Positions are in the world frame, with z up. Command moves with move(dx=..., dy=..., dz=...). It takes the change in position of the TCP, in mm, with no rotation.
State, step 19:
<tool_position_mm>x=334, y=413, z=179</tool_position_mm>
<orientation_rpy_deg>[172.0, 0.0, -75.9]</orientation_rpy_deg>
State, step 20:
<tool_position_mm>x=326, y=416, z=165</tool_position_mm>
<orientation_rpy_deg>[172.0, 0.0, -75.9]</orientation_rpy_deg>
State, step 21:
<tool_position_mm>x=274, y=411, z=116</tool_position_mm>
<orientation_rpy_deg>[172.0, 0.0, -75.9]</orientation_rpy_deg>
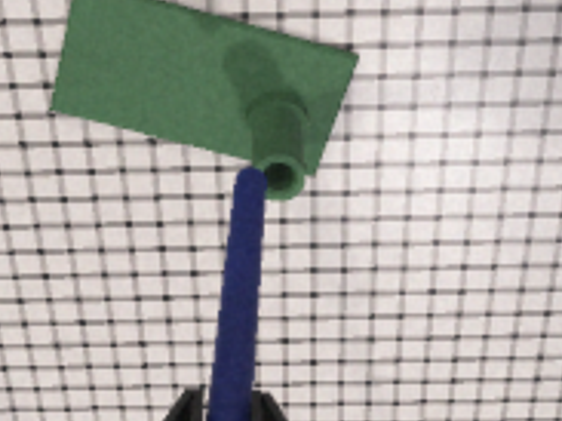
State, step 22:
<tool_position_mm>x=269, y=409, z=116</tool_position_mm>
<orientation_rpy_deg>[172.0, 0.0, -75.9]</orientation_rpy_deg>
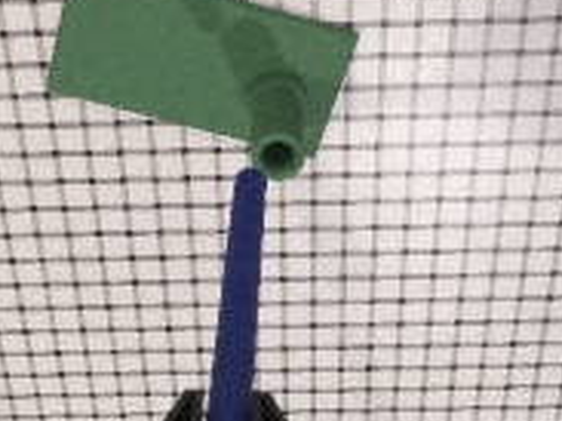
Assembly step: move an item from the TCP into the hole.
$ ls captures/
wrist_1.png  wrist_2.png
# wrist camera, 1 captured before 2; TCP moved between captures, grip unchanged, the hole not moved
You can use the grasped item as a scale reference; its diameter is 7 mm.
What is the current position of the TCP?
x=269, y=409, z=116

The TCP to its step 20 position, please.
move(dx=57, dy=7, dz=49)

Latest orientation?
[172.0, 0.0, -75.9]

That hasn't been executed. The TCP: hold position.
move(dx=0, dy=0, dz=0)
